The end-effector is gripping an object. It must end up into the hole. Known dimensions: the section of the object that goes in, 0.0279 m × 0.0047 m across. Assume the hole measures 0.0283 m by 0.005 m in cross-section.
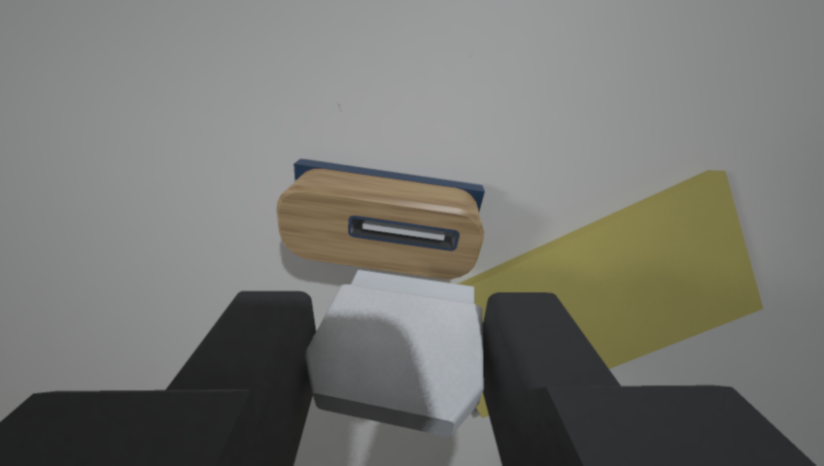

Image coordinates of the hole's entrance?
(403, 233)
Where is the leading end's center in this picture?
(414, 284)
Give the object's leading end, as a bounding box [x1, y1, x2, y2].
[357, 269, 474, 300]
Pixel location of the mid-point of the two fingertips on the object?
(399, 327)
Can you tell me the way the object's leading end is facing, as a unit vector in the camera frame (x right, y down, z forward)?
[0.18, -0.56, 0.81]
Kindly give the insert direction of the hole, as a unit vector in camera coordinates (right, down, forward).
[0.06, -0.51, 0.86]
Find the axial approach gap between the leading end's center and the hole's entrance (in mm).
14.3
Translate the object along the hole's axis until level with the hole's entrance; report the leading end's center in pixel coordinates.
(417, 251)
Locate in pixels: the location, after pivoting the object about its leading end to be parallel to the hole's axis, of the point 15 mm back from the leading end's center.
(409, 334)
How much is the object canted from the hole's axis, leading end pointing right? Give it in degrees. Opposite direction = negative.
6
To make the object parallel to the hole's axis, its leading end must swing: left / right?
Left
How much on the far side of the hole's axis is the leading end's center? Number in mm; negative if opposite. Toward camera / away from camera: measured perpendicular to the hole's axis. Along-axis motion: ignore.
5.1
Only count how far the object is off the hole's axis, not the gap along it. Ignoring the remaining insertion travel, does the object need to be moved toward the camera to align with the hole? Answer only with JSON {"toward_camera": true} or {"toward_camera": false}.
{"toward_camera": true}
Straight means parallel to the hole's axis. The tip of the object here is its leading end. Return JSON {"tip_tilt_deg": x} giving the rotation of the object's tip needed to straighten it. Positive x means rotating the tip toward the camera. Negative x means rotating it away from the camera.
{"tip_tilt_deg": -5}
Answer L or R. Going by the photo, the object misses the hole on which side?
R
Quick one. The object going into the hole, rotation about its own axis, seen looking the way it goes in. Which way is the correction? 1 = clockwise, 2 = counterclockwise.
1
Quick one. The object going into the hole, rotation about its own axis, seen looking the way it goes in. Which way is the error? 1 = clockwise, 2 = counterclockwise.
2
